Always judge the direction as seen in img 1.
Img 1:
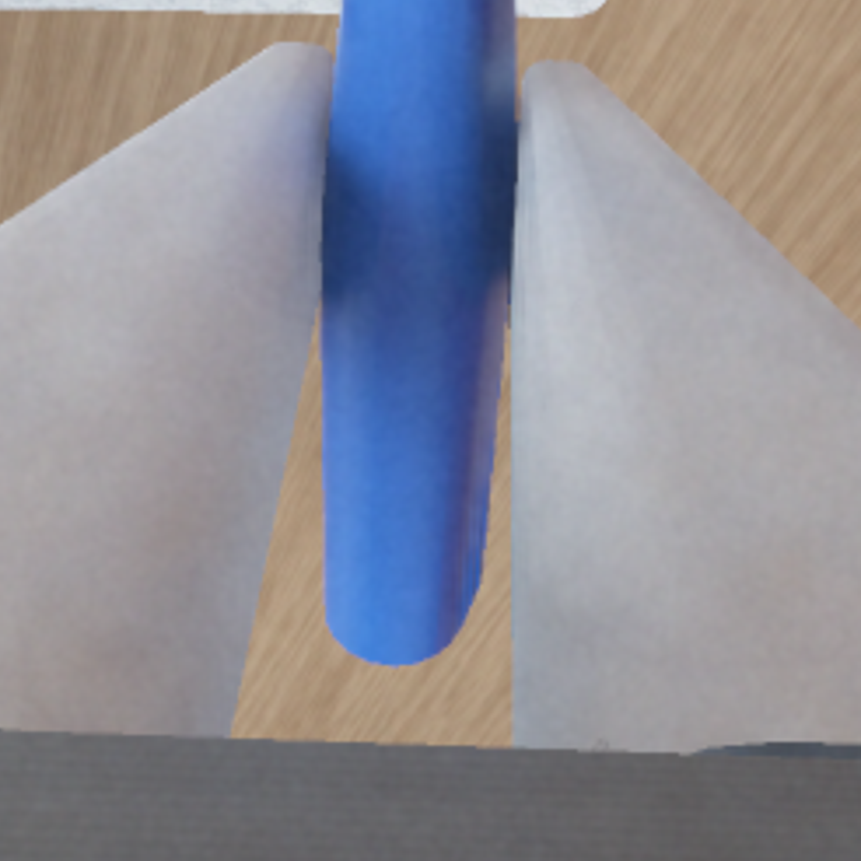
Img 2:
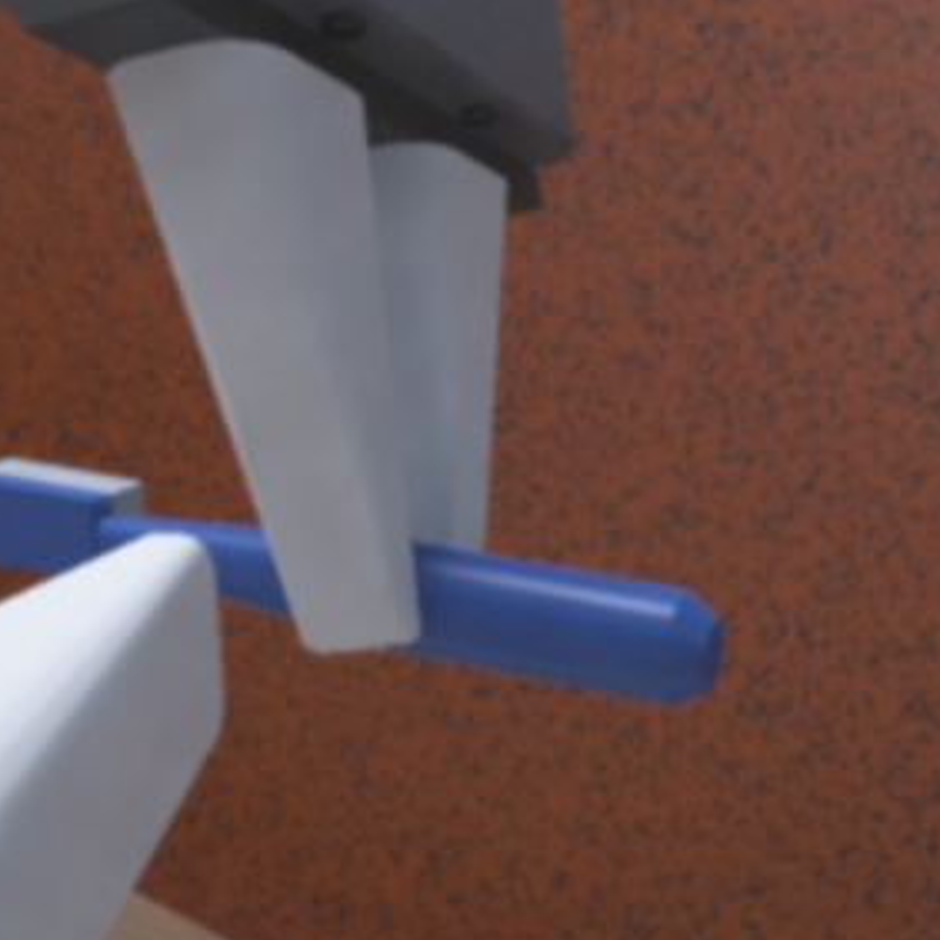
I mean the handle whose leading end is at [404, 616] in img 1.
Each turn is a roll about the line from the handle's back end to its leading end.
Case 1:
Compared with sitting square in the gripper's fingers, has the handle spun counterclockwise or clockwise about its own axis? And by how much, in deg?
clockwise, 18°
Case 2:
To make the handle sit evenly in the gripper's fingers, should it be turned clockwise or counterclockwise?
counterclockwise
